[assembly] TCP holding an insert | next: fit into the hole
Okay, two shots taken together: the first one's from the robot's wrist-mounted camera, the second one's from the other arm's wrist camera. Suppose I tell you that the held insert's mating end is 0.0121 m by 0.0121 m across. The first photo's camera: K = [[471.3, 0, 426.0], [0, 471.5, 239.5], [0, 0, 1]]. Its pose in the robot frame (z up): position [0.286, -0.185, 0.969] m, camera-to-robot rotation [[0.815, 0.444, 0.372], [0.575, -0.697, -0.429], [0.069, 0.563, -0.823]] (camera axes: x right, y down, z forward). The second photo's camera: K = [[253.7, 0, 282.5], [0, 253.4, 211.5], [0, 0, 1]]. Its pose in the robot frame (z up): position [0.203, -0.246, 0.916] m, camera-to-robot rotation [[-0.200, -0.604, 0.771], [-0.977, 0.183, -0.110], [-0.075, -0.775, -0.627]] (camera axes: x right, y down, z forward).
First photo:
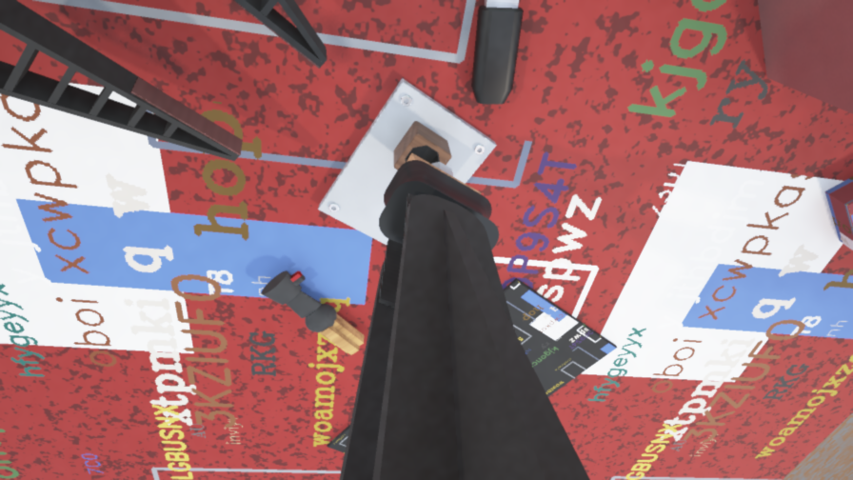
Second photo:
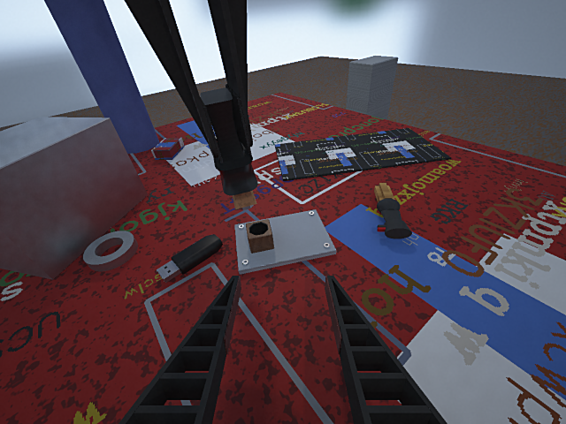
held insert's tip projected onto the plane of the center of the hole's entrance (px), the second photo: x=250, y=229
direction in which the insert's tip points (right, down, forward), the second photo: [0.09, 0.69, 0.71]
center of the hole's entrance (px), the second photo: x=258, y=228

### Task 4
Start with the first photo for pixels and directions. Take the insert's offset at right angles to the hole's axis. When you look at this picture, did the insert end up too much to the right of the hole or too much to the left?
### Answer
right

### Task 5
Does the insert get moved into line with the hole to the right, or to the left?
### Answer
left
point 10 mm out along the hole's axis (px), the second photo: x=256, y=218
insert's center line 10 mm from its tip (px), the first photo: x=437, y=188

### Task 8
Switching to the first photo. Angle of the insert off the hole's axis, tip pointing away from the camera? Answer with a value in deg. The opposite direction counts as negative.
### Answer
6.1

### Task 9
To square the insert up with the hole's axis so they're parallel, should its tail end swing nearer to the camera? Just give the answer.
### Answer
no
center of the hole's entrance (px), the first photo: x=422, y=161

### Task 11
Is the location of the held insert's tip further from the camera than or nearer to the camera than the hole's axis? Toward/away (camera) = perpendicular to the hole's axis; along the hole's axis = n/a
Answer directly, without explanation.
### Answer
nearer

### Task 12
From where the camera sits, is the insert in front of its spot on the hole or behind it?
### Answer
in front
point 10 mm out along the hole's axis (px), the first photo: x=424, y=172
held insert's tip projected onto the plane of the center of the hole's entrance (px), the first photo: x=431, y=151
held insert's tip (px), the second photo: x=245, y=203
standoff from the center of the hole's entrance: 23.6 mm
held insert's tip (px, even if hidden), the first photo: x=436, y=178
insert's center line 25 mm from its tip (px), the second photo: x=237, y=174
